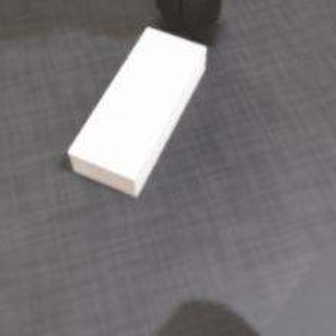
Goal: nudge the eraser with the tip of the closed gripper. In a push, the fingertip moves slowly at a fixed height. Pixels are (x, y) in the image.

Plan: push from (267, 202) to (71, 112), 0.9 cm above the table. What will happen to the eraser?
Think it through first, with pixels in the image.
In the image, it goes mostly left.
The center of mass is at (142, 107).
The push's line passes below the center of mass.
Pushing left, below the center of mass, turns it clockwise.
Answer: It slides, and turns clockwise by about 65° (seen from above).
